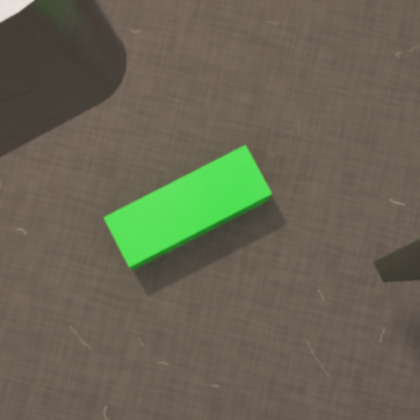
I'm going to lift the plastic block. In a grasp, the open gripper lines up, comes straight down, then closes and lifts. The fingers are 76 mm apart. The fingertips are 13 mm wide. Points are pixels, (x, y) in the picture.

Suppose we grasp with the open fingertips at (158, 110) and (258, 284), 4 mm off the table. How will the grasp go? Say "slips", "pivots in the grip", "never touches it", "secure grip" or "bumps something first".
secure grip
